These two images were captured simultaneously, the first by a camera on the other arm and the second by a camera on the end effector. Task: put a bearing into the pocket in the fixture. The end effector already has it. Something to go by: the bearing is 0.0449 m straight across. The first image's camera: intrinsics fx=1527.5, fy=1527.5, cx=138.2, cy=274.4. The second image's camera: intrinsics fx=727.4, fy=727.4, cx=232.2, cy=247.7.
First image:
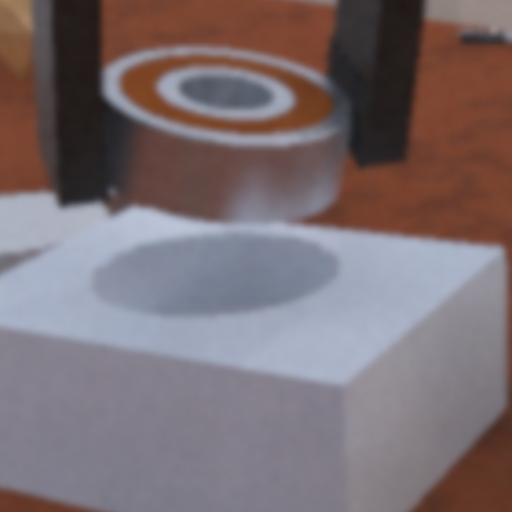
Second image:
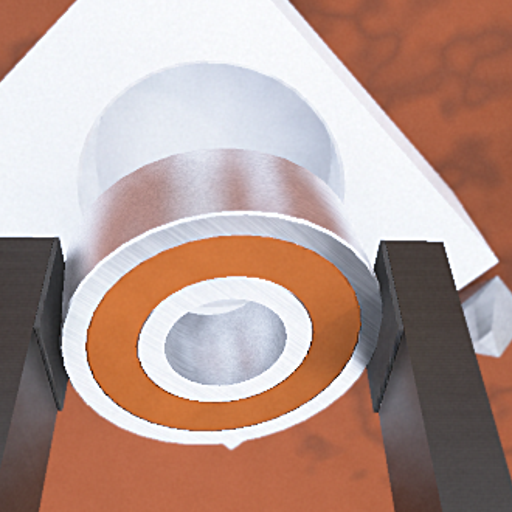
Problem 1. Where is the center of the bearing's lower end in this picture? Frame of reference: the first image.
[216, 169]
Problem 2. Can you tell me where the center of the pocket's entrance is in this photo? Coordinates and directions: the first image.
[212, 270]
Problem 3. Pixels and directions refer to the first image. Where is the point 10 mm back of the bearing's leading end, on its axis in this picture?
[222, 117]
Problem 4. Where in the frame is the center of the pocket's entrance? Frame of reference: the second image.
[211, 194]
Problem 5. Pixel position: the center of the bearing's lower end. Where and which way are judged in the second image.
[213, 274]
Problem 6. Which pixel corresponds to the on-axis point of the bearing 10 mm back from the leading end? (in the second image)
[221, 319]
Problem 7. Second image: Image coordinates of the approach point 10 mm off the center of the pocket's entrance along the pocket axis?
[209, 218]
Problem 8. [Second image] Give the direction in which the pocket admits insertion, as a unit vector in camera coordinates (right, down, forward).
[0.00, -0.47, 0.88]
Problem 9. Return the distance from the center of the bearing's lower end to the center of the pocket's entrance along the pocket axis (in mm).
20.6
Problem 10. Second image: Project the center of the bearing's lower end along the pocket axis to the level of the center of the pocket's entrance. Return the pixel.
[216, 216]
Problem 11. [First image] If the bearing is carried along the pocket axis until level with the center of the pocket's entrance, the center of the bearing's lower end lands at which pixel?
[224, 276]
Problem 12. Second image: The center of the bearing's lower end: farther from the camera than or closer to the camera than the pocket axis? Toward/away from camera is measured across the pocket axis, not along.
farther
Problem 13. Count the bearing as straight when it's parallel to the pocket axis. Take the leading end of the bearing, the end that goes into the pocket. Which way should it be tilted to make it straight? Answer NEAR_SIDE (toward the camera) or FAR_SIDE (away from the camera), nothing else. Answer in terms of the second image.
FAR_SIDE
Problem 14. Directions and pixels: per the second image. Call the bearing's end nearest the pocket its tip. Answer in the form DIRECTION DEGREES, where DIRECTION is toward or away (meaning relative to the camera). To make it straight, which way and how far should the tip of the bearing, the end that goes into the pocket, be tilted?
away 10
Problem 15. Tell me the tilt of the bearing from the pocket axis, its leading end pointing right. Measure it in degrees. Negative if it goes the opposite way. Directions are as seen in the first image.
-10
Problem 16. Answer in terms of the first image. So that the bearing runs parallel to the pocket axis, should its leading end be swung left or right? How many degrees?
10° right
